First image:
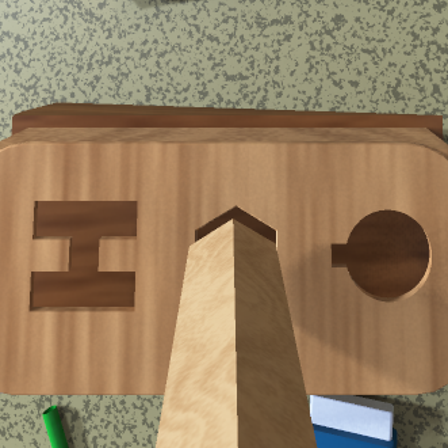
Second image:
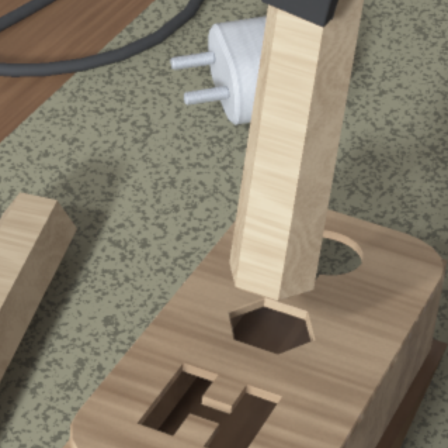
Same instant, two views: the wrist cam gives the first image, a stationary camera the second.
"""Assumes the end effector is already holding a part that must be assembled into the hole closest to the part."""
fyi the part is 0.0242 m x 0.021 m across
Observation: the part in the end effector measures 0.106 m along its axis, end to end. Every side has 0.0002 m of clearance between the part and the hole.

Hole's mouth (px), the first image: (236, 255)
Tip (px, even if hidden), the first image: (232, 269)
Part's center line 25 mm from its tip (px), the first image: (233, 318)
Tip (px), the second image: (270, 279)
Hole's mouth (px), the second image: (271, 325)
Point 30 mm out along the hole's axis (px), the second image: (284, 231)
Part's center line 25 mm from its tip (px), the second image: (284, 196)
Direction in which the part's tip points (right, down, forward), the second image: [-0.15, 0.91, 0.39]
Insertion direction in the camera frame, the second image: [-0.13, 0.88, 0.46]
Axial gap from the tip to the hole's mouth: 14.2 mm
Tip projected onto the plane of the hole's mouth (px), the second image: (264, 323)
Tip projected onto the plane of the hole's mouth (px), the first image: (236, 247)

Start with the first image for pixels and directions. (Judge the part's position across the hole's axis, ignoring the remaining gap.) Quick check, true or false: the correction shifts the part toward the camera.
False

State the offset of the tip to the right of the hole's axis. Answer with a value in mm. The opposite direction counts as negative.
-0.4

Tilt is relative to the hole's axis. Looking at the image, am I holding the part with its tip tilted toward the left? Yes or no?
Yes

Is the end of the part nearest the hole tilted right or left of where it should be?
left
